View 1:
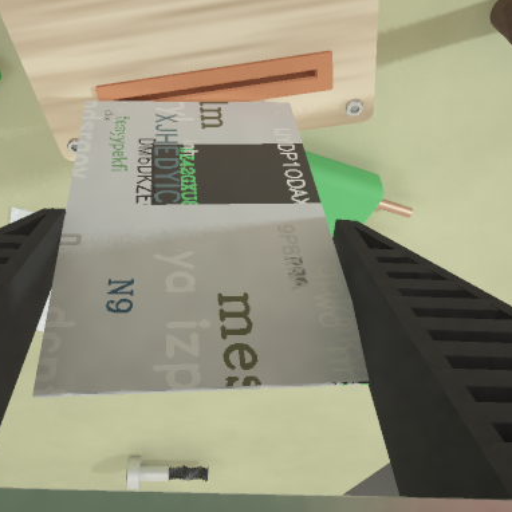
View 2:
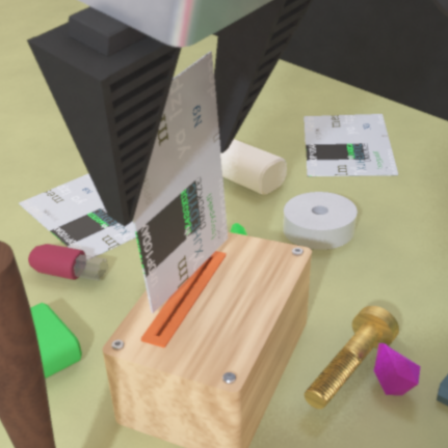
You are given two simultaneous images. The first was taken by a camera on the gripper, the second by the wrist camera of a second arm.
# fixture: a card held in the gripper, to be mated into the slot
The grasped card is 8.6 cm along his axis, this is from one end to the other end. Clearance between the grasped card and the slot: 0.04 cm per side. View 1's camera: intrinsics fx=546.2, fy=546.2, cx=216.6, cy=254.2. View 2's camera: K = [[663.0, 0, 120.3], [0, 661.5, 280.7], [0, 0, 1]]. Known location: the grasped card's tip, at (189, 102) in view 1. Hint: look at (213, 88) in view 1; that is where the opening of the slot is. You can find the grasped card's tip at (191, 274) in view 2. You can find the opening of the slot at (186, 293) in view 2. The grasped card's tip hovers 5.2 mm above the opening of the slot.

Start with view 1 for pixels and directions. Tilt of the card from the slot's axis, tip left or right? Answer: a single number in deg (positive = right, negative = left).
-4.4
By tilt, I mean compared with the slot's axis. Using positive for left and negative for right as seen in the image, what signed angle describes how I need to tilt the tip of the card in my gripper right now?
-4.4°
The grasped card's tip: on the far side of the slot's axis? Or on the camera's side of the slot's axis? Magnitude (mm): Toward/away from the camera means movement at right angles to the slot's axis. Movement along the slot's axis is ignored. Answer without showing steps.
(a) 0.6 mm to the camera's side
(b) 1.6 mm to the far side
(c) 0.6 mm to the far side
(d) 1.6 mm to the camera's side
b
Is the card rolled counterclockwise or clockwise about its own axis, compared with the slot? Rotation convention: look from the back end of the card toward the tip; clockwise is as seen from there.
clockwise
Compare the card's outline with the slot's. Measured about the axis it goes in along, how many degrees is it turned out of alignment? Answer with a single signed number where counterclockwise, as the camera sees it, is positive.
-12.0 degrees
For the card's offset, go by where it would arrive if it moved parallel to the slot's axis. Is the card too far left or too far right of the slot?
left
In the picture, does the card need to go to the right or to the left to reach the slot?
It needs to go to the right.
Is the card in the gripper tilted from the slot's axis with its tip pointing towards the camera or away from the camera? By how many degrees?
towards, 0.1°
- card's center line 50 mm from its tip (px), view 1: (198, 232)
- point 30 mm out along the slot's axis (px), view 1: (212, 153)
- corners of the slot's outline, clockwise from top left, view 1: (117, 100), (313, 71), (313, 77), (119, 105)
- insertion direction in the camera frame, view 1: [0.00, -0.71, 0.70]
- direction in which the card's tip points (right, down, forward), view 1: [-0.07, -0.72, 0.69]
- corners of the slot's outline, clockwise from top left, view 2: (209, 256), (212, 257), (159, 334), (156, 333)
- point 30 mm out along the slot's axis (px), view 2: (181, 234)
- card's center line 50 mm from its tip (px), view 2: (177, 174)
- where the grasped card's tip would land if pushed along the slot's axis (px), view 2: (192, 283)
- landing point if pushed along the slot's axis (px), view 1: (189, 92)
